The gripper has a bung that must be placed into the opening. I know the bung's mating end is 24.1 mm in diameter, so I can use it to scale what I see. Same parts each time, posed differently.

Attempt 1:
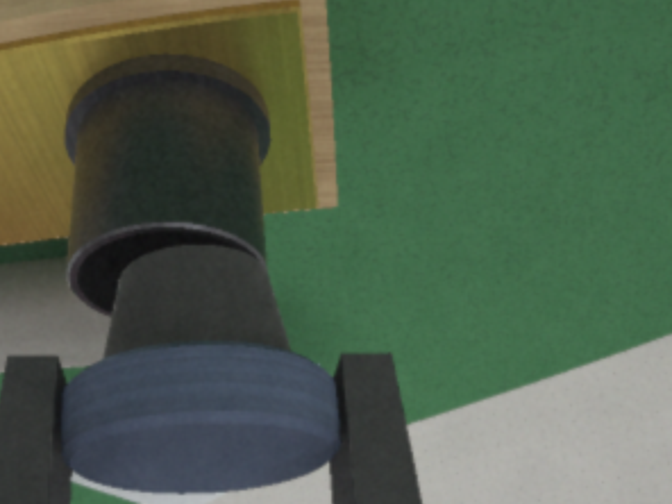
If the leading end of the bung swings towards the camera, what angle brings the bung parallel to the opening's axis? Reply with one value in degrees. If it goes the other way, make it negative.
-2
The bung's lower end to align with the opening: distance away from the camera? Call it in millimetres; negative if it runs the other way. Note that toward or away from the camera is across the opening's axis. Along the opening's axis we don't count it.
4
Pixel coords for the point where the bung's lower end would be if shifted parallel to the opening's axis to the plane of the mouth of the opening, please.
(193,267)

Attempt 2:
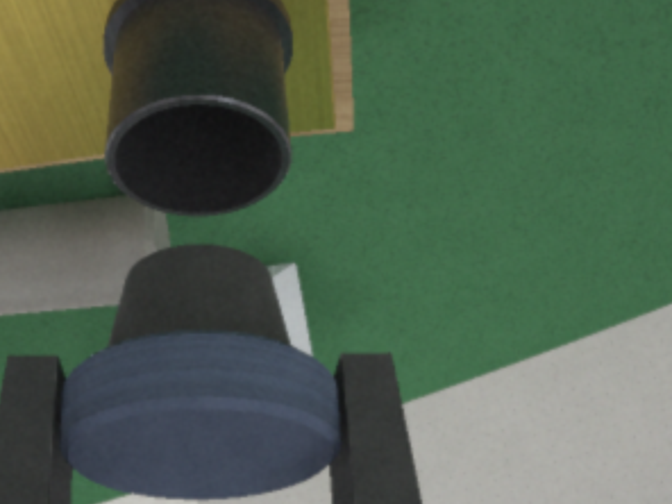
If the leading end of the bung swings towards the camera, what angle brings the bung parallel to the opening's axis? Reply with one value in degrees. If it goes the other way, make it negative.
0
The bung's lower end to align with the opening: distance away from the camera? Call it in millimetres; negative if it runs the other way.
0
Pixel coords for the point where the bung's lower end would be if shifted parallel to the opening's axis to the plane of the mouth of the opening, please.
(198,162)
